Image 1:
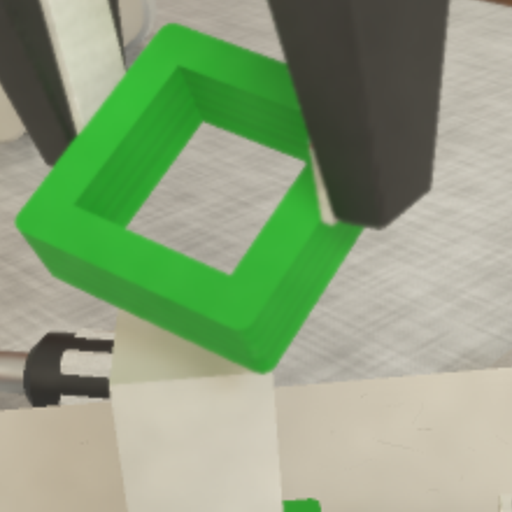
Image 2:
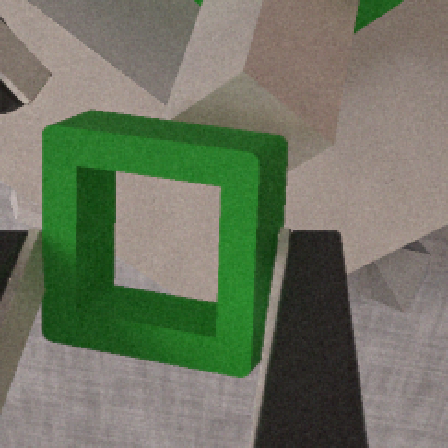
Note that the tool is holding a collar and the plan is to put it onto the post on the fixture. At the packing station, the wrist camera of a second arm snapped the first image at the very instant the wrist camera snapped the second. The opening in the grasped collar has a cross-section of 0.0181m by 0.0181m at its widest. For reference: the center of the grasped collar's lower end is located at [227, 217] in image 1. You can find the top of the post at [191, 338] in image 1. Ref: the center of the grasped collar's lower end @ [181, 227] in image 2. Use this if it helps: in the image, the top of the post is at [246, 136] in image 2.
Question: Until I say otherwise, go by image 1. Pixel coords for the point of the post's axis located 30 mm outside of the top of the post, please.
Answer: [162, 67]
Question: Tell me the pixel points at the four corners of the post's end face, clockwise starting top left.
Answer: [117, 308], [264, 296], [272, 371], [109, 385]
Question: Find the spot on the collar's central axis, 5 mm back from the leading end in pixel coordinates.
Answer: [214, 189]
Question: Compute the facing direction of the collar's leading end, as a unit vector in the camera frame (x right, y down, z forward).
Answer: [0.15, 0.47, 0.87]
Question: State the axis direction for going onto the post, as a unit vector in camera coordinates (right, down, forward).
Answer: [0.02, 0.87, 0.49]
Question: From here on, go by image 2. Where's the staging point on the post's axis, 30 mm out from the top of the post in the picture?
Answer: [197, 324]
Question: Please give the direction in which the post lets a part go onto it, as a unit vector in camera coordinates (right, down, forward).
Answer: [0.07, -0.67, 0.74]
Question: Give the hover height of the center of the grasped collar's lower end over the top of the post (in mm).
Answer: 15.0 mm
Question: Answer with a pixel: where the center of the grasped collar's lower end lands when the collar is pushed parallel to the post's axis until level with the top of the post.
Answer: [207, 141]
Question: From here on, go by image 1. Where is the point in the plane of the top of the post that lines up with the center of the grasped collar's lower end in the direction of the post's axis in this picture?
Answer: [238, 346]
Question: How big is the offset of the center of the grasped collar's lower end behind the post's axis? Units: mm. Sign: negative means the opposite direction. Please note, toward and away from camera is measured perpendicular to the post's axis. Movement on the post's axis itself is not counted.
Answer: -2.7
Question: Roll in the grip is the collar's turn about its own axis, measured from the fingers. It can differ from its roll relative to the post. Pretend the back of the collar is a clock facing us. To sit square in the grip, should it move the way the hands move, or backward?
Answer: It should move backward, 4°.
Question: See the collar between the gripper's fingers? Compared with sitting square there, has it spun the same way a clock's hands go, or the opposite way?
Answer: It has spun the same way as a clock's hands, by 4°.
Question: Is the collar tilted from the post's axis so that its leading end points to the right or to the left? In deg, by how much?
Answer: right, 12°
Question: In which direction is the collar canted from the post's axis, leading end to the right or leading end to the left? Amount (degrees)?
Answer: right, 12°
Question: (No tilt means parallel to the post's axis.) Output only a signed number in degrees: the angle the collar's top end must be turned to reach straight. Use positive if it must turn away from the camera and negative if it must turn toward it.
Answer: 31
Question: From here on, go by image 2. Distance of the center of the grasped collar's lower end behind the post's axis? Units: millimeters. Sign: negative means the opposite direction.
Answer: +2.9
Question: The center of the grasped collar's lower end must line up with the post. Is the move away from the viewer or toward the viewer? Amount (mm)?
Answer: toward, 2.9 mm
